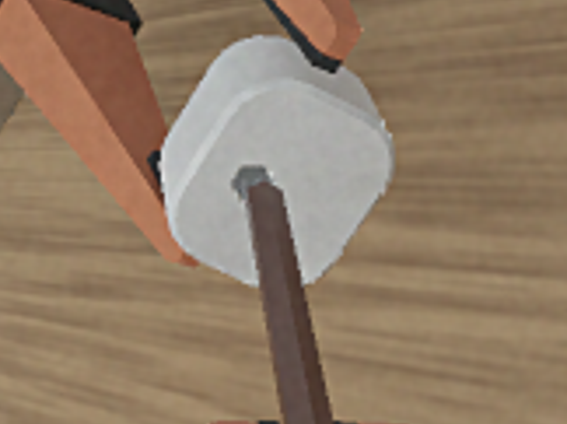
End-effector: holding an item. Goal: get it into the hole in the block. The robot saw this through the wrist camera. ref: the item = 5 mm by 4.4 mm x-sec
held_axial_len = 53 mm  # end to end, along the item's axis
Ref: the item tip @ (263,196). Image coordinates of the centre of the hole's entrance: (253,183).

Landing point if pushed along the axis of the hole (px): (252,157)
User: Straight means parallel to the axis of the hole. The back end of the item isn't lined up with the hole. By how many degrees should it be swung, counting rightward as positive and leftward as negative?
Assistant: +2.7°
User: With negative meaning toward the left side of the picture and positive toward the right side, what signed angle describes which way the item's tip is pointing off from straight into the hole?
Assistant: +2.7°
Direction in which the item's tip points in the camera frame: [0.06, -0.38, 0.92]
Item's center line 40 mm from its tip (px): (304,405)
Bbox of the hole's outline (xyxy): [232, 166, 273, 200]
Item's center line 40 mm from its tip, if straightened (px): (321,393)
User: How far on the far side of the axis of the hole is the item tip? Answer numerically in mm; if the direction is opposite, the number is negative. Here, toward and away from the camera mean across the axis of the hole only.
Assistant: -3.7
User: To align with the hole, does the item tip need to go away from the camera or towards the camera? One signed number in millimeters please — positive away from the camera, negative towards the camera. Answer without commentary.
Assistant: +3.7
